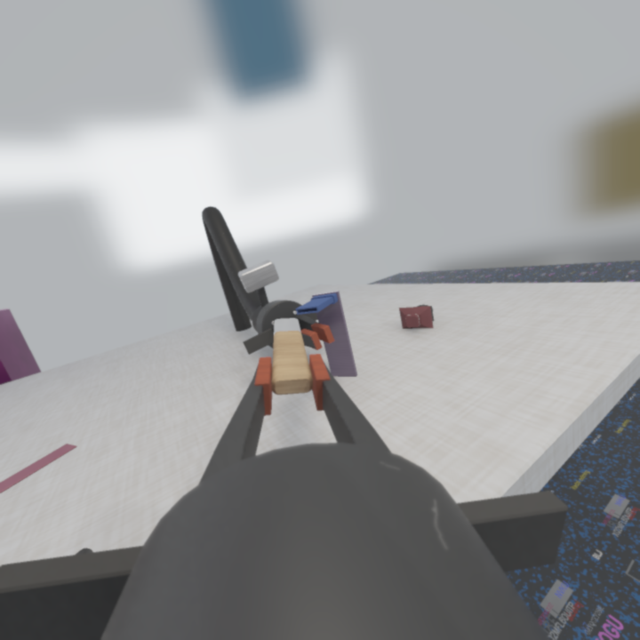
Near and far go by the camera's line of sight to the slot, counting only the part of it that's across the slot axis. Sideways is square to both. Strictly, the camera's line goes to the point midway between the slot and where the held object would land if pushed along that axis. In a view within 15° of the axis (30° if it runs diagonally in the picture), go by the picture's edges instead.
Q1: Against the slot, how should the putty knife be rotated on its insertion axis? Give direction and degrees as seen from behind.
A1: Anticlockwise 13°
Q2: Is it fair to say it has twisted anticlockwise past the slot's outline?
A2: No
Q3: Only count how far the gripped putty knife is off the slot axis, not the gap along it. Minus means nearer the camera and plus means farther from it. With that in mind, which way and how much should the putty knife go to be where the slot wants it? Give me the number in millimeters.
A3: -16.3 mm
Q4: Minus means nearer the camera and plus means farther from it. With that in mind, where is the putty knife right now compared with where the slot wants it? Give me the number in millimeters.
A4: +16.3 mm
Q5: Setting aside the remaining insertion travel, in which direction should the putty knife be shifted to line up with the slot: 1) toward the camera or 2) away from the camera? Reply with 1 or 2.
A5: 1
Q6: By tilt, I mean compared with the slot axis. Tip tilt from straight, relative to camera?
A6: 33° away from the camera.
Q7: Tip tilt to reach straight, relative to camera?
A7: 33° toward the camera.
